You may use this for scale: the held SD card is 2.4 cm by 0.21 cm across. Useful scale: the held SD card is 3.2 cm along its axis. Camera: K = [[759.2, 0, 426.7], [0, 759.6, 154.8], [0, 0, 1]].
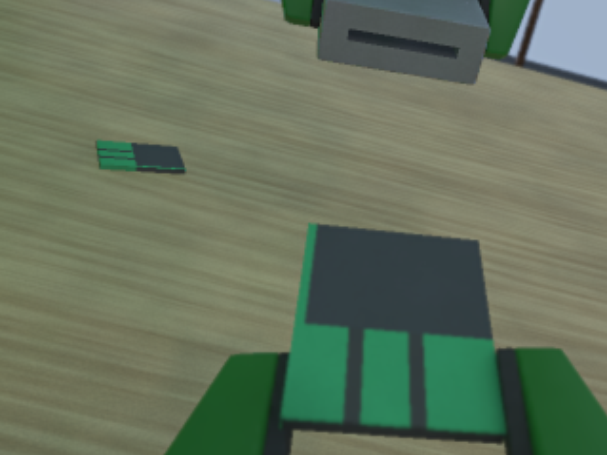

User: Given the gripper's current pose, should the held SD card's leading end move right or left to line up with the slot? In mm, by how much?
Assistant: 6.2 mm right

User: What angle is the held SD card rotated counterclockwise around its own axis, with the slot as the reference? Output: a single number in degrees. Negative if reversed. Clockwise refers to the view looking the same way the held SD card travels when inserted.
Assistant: 4

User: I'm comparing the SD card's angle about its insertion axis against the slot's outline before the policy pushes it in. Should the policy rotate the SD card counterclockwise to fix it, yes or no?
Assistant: No.

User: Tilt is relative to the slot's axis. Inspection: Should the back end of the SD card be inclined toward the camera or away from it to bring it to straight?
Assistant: The back end should be inclined 2° toward the camera.

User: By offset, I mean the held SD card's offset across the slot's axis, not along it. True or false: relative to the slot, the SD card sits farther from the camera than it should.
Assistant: False

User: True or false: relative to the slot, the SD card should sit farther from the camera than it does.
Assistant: True

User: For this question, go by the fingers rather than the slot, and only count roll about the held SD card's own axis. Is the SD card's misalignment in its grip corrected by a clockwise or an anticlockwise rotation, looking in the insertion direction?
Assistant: Anticlockwise

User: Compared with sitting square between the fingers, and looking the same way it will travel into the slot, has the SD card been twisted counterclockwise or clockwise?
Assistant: clockwise
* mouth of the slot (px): [403, 44]
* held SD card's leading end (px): [393, 236]
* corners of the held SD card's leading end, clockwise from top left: [308, 222], [478, 239], [475, 250], [307, 233]
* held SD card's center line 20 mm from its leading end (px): [394, 345]
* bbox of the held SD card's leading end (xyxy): [307, 222, 478, 250]
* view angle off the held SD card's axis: 40°
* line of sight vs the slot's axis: 24°
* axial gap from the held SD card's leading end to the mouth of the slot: 68.3 mm
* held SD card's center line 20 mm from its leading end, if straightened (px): [403, 340]
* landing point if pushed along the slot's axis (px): [375, 43]
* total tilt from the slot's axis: 4°
